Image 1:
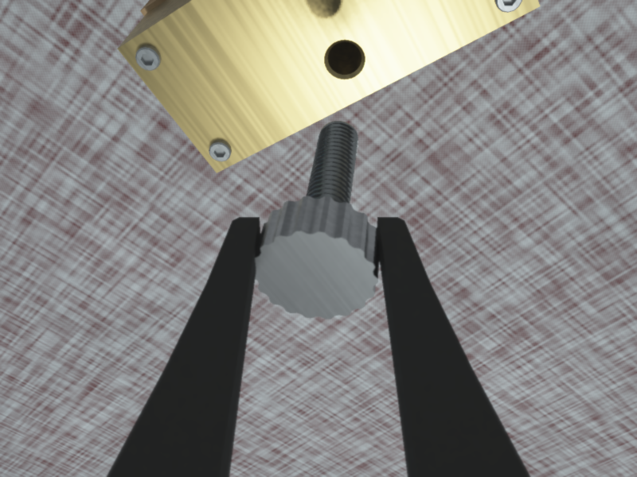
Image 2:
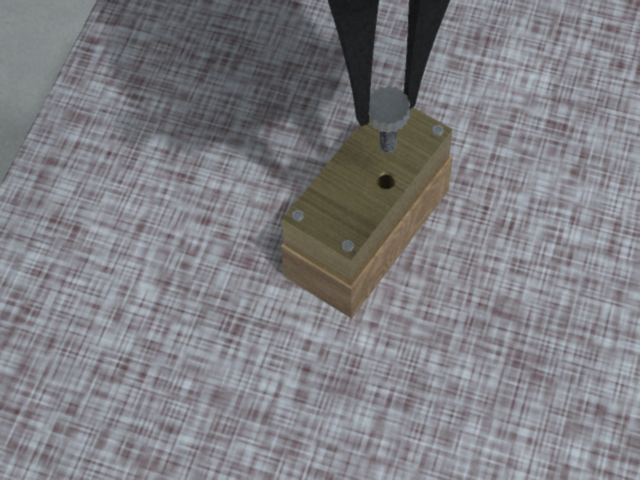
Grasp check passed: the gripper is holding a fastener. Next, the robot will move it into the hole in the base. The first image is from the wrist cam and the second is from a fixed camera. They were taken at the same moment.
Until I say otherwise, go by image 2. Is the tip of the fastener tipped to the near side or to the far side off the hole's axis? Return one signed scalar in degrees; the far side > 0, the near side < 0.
6
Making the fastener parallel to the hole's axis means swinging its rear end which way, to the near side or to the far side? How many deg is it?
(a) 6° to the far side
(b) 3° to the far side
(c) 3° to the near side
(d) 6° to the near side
a
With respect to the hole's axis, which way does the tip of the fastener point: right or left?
right
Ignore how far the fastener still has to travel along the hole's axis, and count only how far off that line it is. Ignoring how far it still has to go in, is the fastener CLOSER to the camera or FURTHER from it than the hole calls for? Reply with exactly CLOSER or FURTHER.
CLOSER
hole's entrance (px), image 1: (344, 60)
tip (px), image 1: (338, 136)
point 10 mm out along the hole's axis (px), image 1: (344, 76)
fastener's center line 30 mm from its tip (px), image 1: (321, 239)
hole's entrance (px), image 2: (386, 180)
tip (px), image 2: (388, 145)
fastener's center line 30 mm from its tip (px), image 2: (388, 114)
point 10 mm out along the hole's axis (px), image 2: (386, 170)
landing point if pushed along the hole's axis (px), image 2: (386, 184)
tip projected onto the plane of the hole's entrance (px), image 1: (342, 67)
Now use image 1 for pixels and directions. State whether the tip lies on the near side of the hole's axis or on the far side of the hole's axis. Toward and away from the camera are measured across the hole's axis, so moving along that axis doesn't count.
far side
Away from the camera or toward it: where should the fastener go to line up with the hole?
Toward it
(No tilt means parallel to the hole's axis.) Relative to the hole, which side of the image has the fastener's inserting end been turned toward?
Right
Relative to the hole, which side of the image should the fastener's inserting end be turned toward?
Left
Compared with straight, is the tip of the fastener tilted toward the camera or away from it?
The tip is tilted 5° toward the camera.
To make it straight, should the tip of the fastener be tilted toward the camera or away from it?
The tip should be tilted 5° away from the camera.
